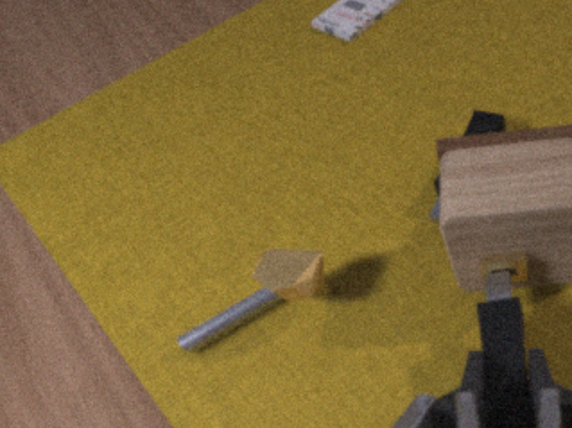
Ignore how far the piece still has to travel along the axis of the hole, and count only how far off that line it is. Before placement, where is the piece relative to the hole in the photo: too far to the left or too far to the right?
It's too far to the left.
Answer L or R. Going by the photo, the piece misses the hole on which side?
L
